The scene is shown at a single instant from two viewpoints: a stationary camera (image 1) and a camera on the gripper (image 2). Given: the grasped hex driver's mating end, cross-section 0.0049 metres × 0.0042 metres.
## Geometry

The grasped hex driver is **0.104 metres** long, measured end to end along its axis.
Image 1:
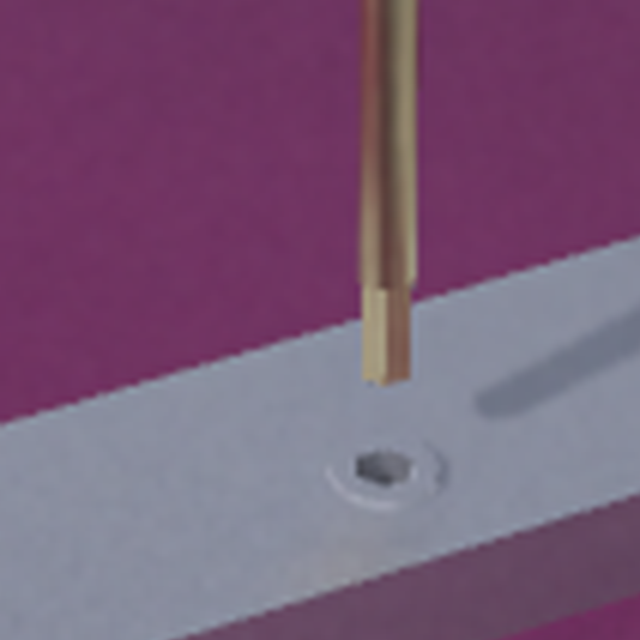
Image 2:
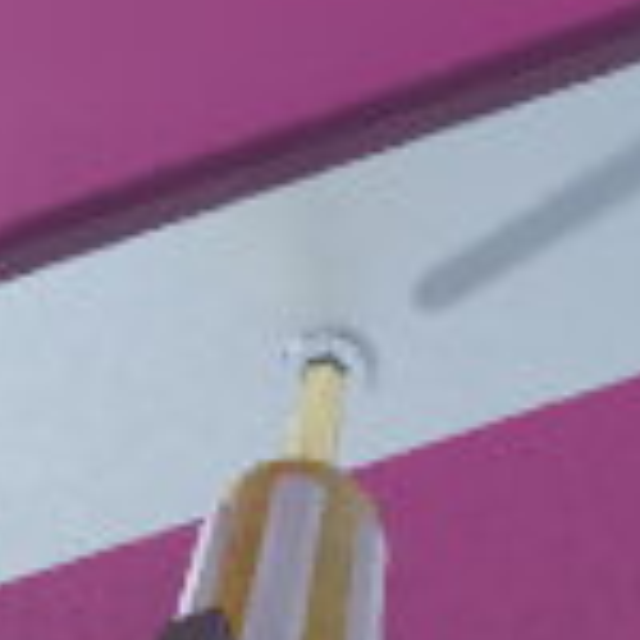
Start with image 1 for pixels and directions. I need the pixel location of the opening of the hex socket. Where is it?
(385, 467)

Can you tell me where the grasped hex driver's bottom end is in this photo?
(386, 373)

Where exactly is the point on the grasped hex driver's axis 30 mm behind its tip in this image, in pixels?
(388, 69)

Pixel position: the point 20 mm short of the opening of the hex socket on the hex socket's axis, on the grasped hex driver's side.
(400, 283)

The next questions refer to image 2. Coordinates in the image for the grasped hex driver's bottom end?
(323, 383)

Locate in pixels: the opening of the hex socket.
(324, 375)

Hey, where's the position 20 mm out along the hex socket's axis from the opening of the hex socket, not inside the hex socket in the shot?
(324, 445)

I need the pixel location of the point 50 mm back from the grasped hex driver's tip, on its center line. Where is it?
(294, 550)

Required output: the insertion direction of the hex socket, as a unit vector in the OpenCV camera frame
[0.03, -0.26, 0.96]

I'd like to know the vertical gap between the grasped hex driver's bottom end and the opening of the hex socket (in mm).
8.7 mm

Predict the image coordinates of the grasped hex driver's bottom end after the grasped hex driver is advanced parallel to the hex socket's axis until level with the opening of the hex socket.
(324, 355)

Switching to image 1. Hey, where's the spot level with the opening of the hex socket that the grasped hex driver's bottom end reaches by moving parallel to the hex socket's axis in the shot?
(379, 451)

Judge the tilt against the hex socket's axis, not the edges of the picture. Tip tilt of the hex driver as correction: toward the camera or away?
As correction, the tip should be tilted 4° away from the camera.

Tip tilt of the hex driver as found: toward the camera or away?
As found, the tip is tilted 4° toward the camera.

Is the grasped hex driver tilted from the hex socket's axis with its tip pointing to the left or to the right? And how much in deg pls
right, 4°

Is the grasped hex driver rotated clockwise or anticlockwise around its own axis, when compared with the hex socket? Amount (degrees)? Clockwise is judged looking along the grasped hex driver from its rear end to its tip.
Hard to tell from this view: probably between 35° clockwise and 2° anticlockwise. I'd look again from closer, or from another side.

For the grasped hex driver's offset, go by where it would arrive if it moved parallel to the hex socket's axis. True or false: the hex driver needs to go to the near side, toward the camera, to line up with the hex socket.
True

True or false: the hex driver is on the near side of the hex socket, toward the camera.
False

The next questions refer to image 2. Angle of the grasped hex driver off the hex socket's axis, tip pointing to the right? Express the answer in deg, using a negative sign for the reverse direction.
3

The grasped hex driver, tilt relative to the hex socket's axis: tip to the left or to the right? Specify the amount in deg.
right, 3°

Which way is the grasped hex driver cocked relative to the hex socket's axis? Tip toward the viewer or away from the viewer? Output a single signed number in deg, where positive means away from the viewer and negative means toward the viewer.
4
